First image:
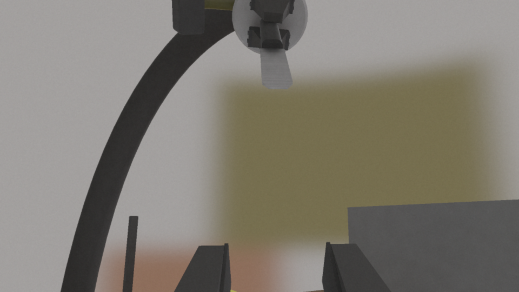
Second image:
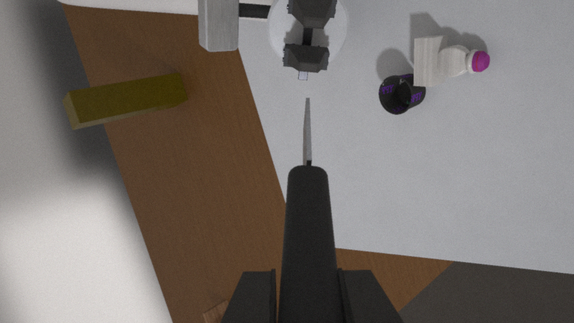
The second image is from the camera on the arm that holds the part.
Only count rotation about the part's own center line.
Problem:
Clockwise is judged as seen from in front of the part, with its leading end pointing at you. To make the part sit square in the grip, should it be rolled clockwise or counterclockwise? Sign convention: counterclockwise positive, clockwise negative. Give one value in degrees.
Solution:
-4
